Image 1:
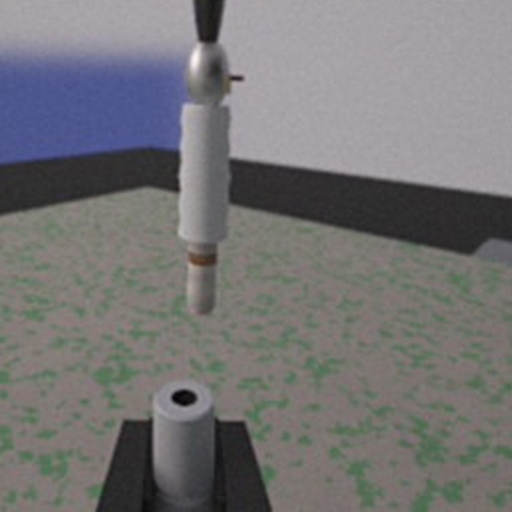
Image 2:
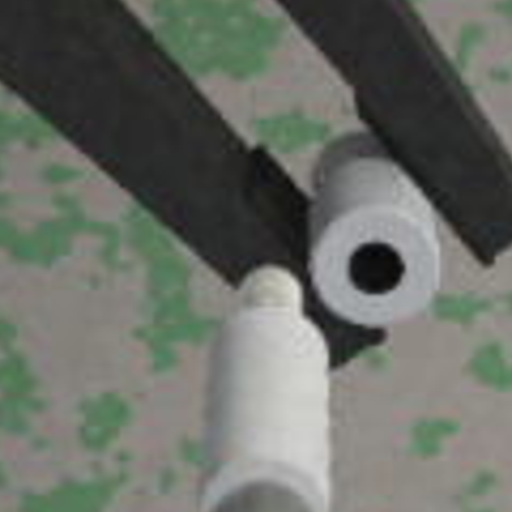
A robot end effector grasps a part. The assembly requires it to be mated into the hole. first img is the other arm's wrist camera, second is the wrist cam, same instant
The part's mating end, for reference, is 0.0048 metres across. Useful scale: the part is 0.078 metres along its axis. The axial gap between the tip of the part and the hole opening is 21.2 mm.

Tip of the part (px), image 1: (201, 310)
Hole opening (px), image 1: (184, 397)
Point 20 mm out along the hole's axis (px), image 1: (184, 289)
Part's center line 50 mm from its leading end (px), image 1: (208, 16)
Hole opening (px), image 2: (375, 268)
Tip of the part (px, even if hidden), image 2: (270, 289)
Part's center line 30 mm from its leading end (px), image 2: (264, 477)
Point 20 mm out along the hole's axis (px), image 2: (384, 360)
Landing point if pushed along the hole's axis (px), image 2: (272, 198)
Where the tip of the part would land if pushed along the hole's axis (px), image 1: (201, 439)
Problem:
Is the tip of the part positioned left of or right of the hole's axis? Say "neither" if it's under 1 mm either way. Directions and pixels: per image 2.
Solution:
Left
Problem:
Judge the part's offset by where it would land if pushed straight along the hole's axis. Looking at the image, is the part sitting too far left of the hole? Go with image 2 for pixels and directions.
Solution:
Yes
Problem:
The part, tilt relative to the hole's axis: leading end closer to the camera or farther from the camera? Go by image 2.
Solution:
Closer
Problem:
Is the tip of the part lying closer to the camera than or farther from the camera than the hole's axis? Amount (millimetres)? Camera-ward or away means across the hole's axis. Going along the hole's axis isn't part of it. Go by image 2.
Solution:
Closer, 6.9 mm
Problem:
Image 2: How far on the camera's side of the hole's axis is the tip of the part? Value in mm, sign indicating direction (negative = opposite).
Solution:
+6.9
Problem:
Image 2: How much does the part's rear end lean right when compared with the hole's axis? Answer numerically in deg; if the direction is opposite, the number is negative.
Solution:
0
